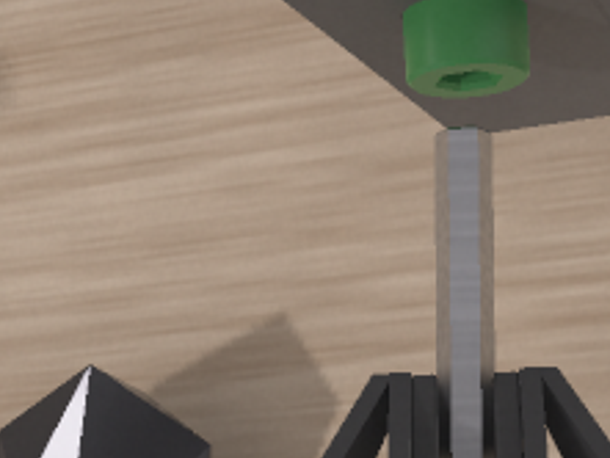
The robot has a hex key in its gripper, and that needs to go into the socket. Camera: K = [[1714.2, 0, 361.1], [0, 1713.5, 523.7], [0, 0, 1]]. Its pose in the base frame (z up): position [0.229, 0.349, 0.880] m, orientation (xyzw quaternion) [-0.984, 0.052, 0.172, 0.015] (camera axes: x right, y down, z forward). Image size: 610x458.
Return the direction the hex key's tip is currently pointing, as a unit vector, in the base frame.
[0.09, 1.00, 0.00]

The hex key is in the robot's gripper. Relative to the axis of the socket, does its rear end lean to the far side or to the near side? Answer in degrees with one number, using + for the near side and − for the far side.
-1

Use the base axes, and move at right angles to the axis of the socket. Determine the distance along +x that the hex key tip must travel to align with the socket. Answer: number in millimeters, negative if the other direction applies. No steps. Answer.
0.2

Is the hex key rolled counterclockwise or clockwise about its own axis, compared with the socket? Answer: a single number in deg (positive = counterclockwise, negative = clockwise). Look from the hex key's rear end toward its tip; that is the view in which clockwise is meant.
-16

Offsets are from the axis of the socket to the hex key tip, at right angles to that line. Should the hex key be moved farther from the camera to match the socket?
Yes

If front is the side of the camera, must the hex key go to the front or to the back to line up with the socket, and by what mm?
To the back, 1.8 mm.

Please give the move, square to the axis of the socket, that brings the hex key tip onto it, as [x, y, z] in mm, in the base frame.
[0.2, 0.0, -2.0]
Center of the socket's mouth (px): [468, 81]
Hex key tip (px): [463, 131]
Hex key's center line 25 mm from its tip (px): [466, 425]
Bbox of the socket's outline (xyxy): [440, 72, 496, 89]
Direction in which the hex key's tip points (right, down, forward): [-0.01, -1.00, 0.02]
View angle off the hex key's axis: 76°

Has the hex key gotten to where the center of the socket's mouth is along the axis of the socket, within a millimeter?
No
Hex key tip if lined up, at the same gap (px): [471, 136]
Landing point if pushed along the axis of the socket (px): [459, 75]
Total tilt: 3°
